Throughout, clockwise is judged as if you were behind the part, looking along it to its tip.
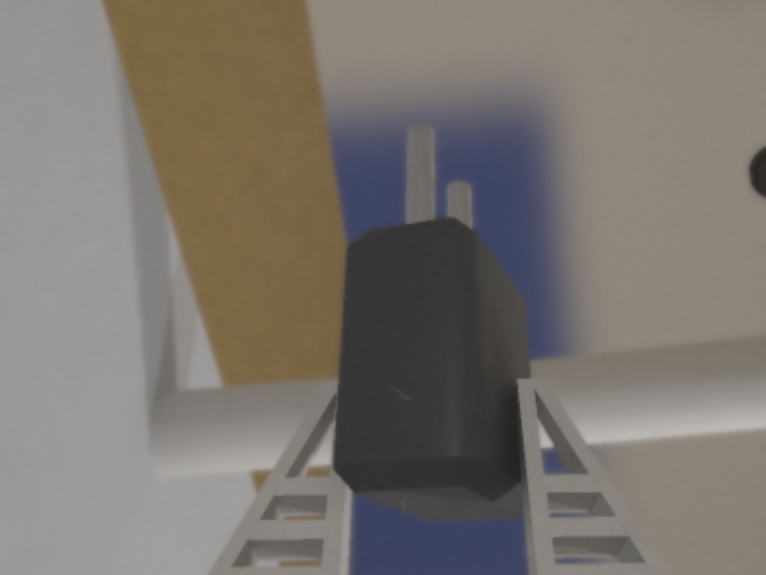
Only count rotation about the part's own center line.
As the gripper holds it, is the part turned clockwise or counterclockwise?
Counterclockwise
